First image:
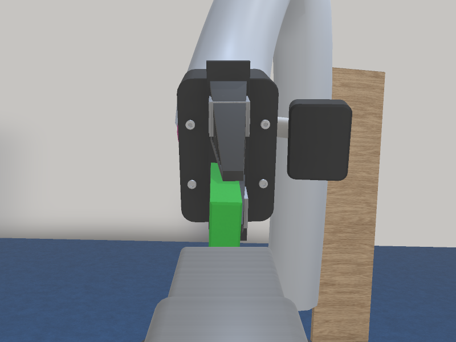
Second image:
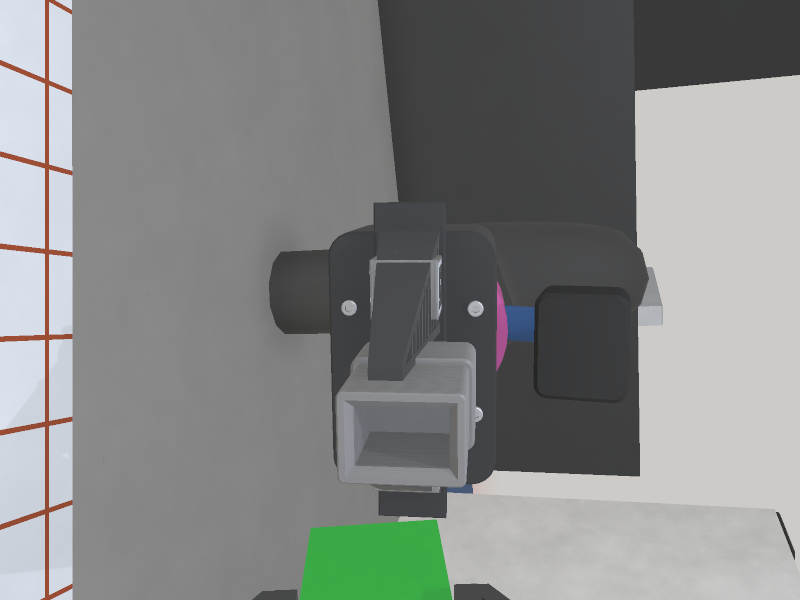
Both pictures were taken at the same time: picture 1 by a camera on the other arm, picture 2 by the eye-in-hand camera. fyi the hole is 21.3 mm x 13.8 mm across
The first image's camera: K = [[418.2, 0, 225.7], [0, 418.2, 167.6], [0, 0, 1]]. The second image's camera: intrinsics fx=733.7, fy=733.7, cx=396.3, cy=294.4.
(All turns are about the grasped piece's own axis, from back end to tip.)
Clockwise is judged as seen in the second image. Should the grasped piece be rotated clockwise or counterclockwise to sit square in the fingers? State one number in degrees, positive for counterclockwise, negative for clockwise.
-2

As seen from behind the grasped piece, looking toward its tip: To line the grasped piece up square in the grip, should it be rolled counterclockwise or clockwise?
Clockwise

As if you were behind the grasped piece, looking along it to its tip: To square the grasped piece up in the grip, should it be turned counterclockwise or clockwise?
Clockwise

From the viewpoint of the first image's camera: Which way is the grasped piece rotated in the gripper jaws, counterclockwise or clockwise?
Clockwise
